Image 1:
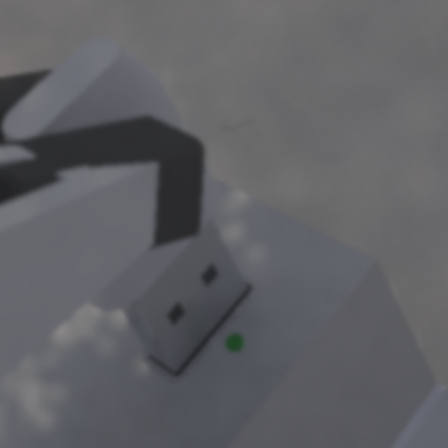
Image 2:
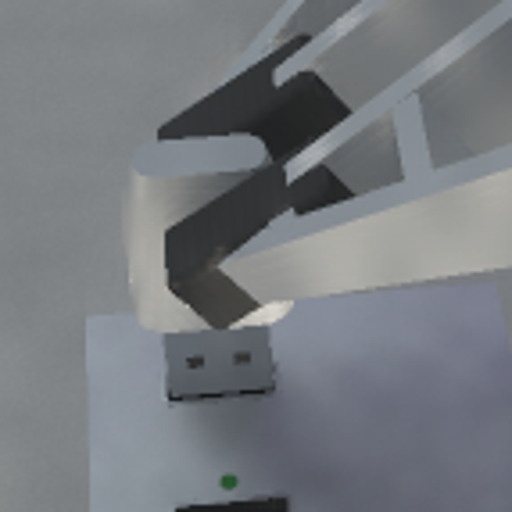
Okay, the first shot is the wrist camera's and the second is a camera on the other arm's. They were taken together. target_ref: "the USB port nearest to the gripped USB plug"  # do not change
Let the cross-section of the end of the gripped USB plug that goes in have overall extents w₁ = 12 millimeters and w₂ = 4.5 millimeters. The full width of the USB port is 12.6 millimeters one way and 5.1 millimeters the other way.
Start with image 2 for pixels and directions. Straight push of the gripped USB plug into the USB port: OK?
Yes. It's lined up and straight, so push it straight in.
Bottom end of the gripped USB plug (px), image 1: (199, 320)
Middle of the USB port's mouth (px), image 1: (200, 321)
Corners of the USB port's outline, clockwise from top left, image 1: (222, 268), (254, 287), (177, 378), (146, 356)
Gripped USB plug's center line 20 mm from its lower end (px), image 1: (122, 189)
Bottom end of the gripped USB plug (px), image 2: (221, 379)
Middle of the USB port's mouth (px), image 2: (220, 380)
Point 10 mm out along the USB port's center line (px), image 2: (214, 320)
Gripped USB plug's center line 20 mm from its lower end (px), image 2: (208, 255)
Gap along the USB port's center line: 0 mm
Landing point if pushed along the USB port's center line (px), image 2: (221, 380)
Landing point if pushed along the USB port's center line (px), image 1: (200, 321)
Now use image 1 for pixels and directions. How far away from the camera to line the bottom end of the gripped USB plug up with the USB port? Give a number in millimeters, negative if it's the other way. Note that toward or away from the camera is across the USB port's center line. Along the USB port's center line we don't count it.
0
